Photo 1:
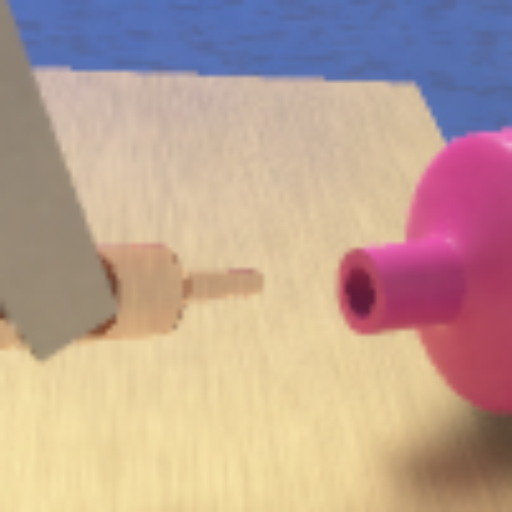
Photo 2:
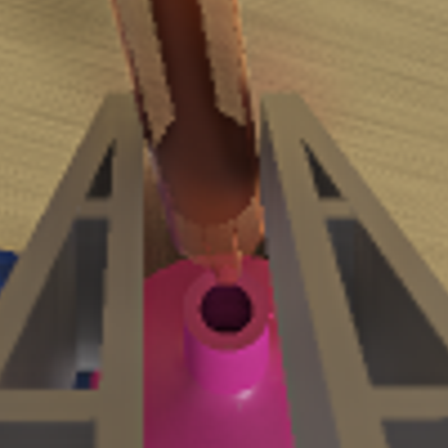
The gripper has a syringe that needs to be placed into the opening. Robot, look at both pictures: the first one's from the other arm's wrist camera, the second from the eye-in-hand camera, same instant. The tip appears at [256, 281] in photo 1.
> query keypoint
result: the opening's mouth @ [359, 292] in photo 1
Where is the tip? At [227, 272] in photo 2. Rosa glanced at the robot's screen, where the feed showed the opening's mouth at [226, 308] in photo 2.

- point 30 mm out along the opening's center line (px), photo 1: [150, 321]
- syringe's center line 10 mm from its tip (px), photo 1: [189, 286]
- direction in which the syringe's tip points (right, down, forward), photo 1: [0.86, -0.09, 0.50]
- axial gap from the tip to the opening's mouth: 1.55 cm
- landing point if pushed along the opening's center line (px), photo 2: [226, 334]
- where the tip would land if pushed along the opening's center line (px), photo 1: [362, 267]
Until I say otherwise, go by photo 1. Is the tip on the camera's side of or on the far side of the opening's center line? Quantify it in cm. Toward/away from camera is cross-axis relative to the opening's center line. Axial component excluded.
0.14 cm to the camera's side
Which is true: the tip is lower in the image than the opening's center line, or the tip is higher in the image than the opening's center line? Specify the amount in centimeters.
0.31 cm higher
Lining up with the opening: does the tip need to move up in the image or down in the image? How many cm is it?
0.31 cm down
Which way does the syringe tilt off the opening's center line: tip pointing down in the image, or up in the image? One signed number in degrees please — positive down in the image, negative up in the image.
3
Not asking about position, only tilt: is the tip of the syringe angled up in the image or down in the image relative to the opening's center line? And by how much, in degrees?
3° down
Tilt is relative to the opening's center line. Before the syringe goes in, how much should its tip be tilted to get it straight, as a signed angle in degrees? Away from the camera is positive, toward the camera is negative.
-7°
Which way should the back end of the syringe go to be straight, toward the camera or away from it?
Away from the camera, by 7°.
